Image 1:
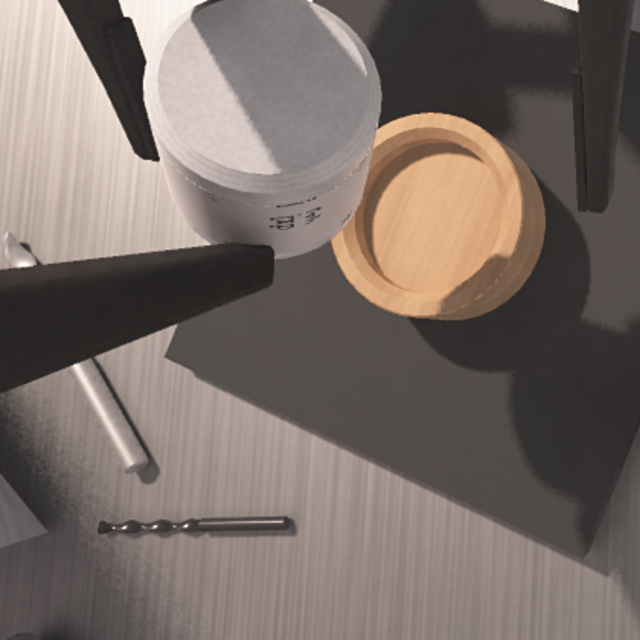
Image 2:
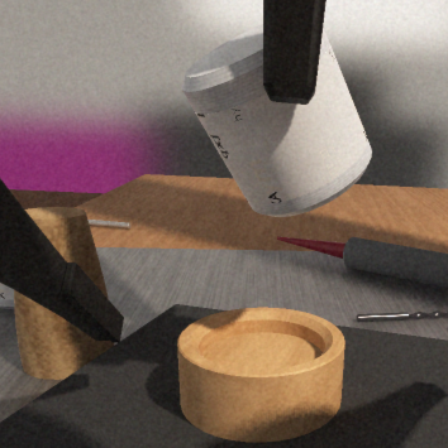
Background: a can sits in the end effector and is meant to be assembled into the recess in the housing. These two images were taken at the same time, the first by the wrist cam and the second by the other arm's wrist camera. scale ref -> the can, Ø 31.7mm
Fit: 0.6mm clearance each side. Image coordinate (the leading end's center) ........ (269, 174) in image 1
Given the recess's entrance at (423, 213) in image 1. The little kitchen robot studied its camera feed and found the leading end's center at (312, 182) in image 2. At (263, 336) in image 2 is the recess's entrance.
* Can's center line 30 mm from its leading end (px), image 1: (266, 93)
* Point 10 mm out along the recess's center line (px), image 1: (404, 206)
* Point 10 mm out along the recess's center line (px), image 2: (263, 301)
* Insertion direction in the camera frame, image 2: [-0.06, 0.94, 0.34]
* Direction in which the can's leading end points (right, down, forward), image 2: [0.38, 0.72, 0.58]
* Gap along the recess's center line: 41.0 mm
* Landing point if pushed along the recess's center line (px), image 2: (307, 337)
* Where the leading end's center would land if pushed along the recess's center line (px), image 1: (372, 209)
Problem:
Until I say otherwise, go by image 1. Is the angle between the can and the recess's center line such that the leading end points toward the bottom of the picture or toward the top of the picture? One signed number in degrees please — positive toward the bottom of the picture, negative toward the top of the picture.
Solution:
+21
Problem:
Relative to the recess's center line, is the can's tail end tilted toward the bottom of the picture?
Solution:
No
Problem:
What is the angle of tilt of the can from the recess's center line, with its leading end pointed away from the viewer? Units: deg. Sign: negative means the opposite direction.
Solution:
+24
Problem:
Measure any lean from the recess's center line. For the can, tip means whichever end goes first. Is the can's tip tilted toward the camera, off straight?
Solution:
No.
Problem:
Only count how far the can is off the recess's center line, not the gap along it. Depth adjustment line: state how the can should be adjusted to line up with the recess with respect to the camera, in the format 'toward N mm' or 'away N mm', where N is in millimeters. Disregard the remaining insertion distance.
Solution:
toward 11.3 mm
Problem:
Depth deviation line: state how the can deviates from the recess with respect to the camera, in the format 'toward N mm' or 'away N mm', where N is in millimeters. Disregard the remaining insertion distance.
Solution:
away 11.3 mm
